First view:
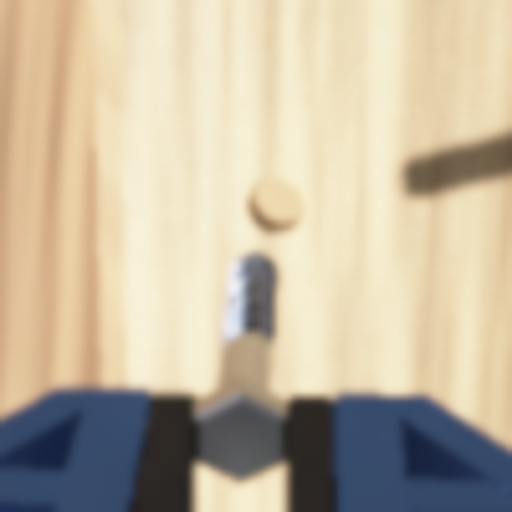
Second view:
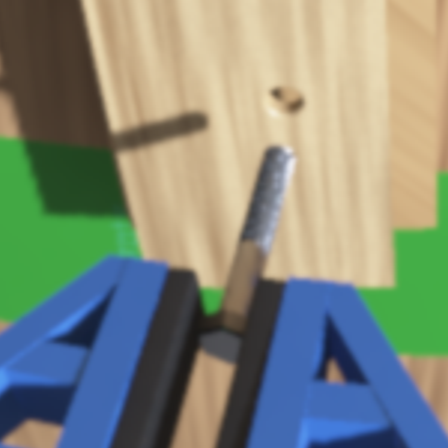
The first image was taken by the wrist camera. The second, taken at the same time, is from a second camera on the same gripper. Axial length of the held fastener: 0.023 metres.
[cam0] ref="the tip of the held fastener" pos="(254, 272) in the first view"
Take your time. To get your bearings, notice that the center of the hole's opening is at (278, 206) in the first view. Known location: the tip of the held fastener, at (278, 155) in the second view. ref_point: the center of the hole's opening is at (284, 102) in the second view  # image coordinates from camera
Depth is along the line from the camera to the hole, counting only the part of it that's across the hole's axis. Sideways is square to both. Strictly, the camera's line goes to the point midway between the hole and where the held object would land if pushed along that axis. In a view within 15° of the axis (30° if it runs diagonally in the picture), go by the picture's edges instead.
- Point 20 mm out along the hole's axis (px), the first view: (223, 327)
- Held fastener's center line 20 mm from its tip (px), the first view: (242, 417)
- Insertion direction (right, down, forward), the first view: [0.13, -0.41, 0.90]
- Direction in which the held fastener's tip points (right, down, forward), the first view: [0.00, -0.42, 0.91]
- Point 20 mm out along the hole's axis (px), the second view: (272, 251)
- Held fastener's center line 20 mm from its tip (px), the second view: (233, 322)
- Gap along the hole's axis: 8.9 mm
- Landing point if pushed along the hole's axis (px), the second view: (283, 93)
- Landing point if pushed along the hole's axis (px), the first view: (277, 222)
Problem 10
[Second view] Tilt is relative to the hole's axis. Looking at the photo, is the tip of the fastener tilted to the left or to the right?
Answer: To the right.
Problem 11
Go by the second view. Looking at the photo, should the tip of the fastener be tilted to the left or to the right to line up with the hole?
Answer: To the left.
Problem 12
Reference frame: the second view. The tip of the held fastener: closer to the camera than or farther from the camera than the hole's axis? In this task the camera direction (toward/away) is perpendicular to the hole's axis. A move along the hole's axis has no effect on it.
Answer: Closer
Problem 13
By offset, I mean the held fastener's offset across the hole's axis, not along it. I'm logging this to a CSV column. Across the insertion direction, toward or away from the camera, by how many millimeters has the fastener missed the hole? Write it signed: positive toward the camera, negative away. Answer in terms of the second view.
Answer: 1.1
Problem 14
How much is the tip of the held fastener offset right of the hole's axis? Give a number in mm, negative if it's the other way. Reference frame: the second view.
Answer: -0.1
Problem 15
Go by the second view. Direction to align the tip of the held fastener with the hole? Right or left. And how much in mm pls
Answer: Right, 0.1 mm
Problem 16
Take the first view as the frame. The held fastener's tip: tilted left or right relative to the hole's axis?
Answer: Left
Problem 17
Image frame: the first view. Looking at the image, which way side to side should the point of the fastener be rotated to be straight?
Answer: Right
